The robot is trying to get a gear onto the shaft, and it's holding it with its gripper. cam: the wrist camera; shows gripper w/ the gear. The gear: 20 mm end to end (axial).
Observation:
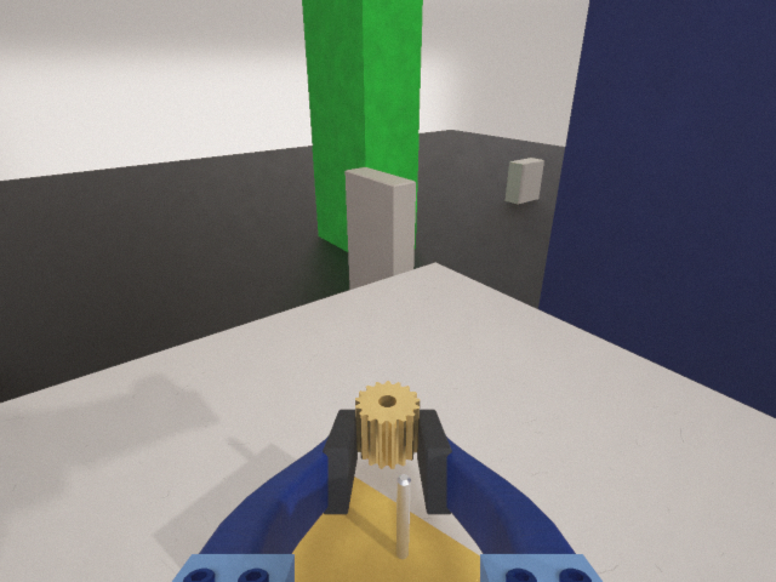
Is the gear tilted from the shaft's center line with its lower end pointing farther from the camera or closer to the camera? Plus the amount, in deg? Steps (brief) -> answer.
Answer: If it were straight, the gear would be seen about 45° from end-on
It's seen about 45° from end-on
Its rear end leans 45 - 45 = 0°
Final answer: 0°
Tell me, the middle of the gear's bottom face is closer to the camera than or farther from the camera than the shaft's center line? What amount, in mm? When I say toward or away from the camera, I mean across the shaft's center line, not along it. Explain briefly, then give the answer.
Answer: Lower end at (387, 444), shaft at (404, 477)
Gap along the axis ≈ 20.1 mm
Pushed straight on, it lands at (387, 484)
Its miss has a component of 7.3 px closer to the camera
Scale that way ≈ 2.15 px/mm
Offset = 7.3 / 2.15 = 3.4 mm
Final answer: 3.4 mm closer
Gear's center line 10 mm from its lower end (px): (387, 423)
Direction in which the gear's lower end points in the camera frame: [0.00, 0.90, 0.44]
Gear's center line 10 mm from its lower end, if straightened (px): (387, 423)
